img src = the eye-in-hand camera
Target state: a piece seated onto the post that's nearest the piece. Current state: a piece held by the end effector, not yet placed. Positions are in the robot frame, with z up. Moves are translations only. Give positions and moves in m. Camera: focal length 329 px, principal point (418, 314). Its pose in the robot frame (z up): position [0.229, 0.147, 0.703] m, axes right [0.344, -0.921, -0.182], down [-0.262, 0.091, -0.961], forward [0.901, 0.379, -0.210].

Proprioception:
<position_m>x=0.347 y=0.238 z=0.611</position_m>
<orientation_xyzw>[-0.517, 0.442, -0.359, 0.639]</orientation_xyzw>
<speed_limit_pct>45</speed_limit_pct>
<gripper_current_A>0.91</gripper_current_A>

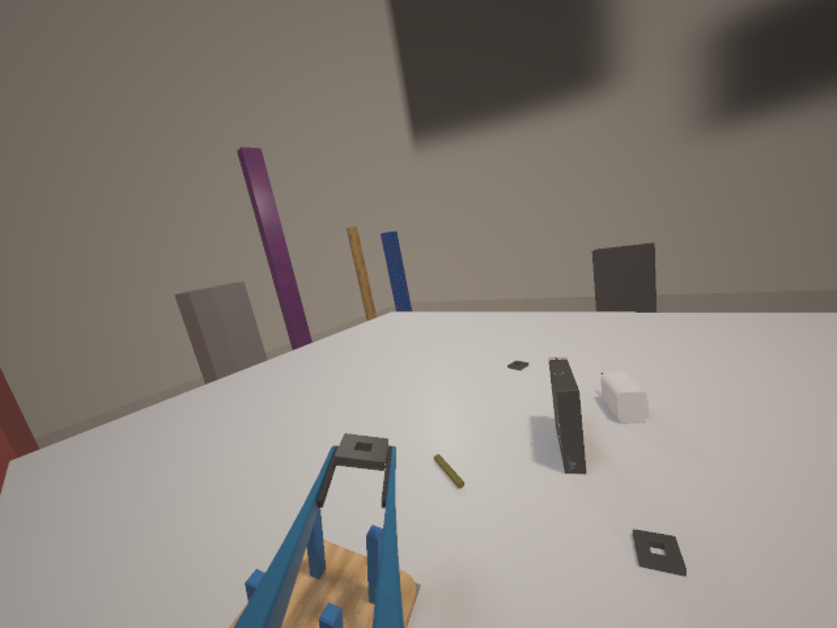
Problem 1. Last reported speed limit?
45%
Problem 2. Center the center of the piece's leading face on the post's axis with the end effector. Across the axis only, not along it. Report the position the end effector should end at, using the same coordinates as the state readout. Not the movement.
x=0.355 y=0.237 z=0.611
